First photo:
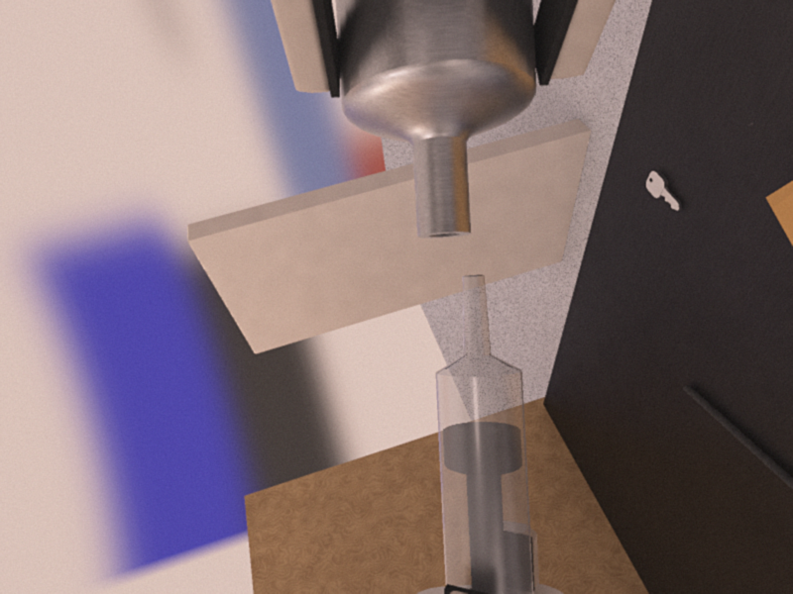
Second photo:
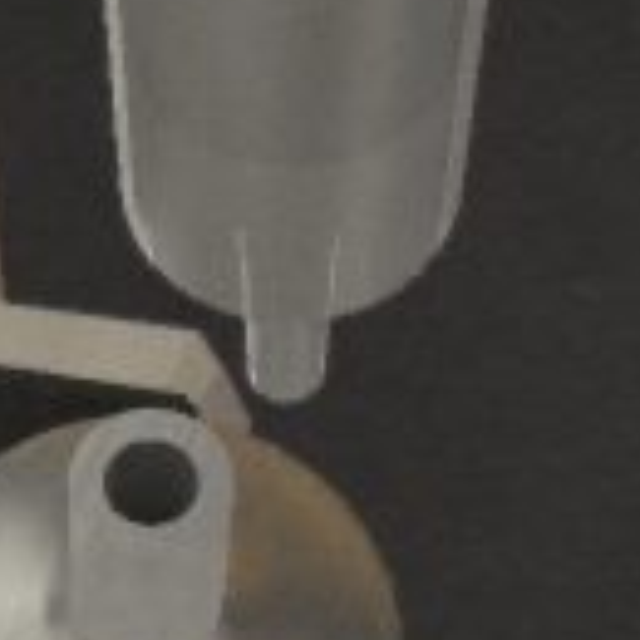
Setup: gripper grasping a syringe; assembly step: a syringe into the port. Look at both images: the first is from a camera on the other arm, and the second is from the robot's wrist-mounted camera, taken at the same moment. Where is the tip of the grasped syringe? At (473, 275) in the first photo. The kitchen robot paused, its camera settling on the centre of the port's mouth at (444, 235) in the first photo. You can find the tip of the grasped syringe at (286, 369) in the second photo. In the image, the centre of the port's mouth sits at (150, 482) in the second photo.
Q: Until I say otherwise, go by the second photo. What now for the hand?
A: Tilt the syringe's rear end 3.3 degrees right, pivoting on its tip. Move the syringe 7 mm left and 4 mm towards the camera. Then guide it straight in.
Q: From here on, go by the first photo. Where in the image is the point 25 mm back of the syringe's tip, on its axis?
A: (480, 411)
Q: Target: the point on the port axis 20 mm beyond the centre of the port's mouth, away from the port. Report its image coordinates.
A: (450, 349)
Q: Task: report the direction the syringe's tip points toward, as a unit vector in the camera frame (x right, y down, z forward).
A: [-0.05, -1.00, 0.02]
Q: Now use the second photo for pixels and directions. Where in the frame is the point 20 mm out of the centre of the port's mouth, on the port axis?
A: (157, 291)
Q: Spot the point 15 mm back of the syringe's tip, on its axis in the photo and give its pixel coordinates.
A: (290, 207)
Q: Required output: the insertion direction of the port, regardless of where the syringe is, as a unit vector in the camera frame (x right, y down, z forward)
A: [0.03, 0.36, 0.93]
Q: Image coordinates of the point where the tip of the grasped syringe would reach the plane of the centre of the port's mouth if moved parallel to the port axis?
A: (277, 434)
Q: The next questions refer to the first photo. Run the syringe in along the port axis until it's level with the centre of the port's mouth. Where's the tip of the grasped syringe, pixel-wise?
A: (471, 236)
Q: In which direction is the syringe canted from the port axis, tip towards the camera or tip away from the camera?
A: Away
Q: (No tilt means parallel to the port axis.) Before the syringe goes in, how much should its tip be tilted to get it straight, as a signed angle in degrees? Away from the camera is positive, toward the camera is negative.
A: -3.3°
